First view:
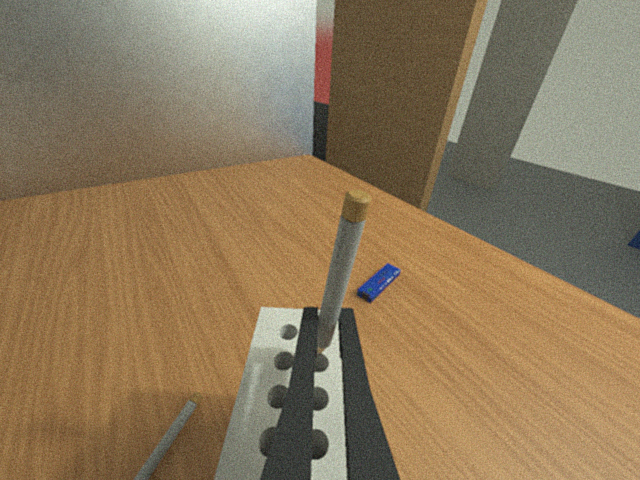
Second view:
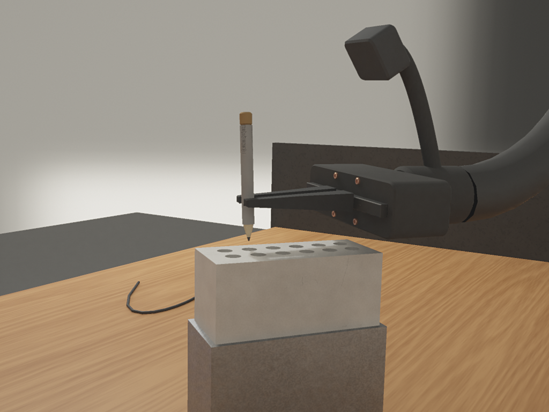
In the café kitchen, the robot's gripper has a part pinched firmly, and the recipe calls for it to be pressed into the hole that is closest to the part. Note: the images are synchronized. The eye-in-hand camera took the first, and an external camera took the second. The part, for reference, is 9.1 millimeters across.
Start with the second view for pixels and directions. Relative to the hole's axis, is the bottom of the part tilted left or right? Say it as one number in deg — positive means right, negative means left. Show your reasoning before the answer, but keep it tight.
Bottom at (248, 241)
50 mm back along its center line: (247, 171)
If it were straight, that would be at (249, 172)
The difference has a component of 2.9 px left
At about 1.4 px/mm, that's 2.9 / 1.4 = 2.1 mm
Its top leans asin(2.1 / 50) = 2° that way, so its bottom points right
Answer: 2
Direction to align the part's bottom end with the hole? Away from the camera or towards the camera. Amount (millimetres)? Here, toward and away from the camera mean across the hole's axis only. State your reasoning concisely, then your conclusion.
The second view: bottom at (248, 241), hole at (249, 249)
The first view: bottom at (319, 354), hole at (318, 362)
Let g be the gap along the axis, d the offset away from the second view's camera, and s the offset to the right in the second view
s ≈ -0.5 mm
In the second view it looks 5.9 mm out along the axis: 0.98 g + 0.21 d = 5.9
In the first view it looks 0.0 mm across the axis (right is positive): 0.95 d - 0.31 s = 0.0
Solving: g = 6.1 mm, d = -0.2 mm
Answer: Away, 0.2 mm
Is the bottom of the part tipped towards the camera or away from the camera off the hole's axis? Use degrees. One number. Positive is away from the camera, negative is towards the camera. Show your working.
If it were straight, the part would be seen about 79° from end-on
It's seen about 84° from end-on
Its top leans 84 - 79 = 5° away from the camera, so its bottom points towards the camera
Answer: -5
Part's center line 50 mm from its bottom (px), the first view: (336, 285)
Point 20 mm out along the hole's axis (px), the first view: (320, 339)
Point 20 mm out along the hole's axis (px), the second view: (249, 222)
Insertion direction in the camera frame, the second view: [-0.02, 0.99, 0.14]
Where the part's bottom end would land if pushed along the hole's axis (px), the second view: (248, 249)
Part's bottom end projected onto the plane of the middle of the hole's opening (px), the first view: (318, 361)
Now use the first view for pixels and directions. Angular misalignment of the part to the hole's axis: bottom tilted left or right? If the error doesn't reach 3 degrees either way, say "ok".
Left
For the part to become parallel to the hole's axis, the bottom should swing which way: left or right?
Right
